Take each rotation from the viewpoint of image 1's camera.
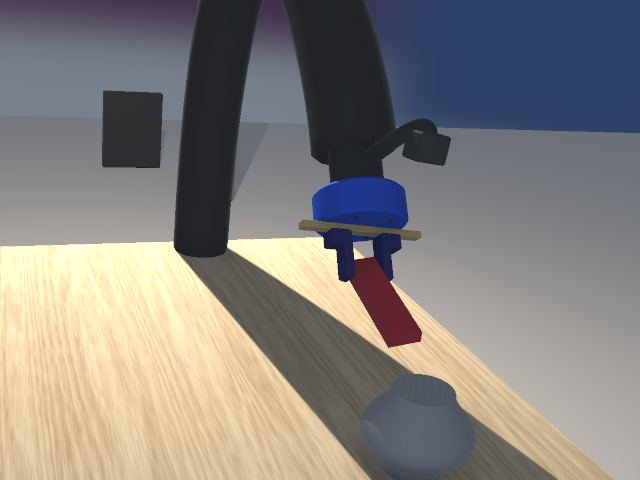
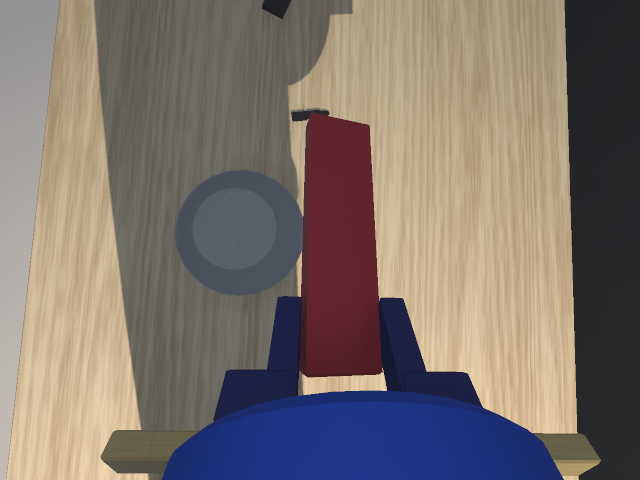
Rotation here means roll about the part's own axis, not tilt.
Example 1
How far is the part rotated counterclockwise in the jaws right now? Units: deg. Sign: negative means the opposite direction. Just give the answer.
+15
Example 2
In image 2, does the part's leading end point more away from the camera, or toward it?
Away
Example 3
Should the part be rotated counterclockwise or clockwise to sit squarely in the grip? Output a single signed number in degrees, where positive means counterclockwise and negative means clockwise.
-15
